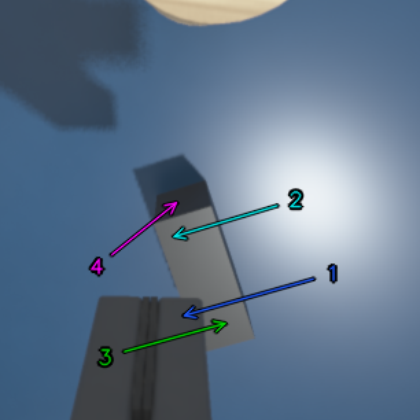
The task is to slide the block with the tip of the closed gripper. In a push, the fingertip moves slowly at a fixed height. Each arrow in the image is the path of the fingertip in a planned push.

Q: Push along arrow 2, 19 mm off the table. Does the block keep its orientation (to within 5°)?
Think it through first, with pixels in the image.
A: The push goes from (277, 205) to (174, 236).
In the image, it goes mostly left.
The center of mass is at (203, 262). Projected to the push's height, it's at (204, 270).
The push's line passes above the center of mass.
Pushing left, above the center of mass, turns it counterclockwise.
Answer: No
